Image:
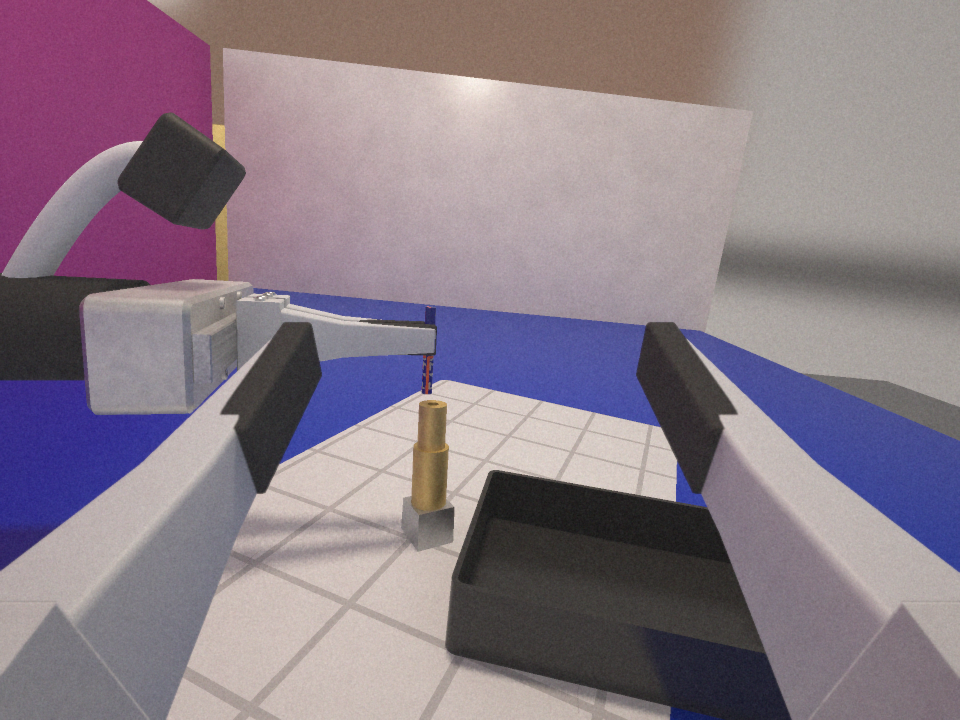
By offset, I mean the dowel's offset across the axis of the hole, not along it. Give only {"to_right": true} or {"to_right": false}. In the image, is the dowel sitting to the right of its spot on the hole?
{"to_right": false}

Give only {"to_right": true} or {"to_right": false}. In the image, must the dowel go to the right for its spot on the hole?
{"to_right": true}

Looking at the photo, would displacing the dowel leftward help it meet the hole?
No
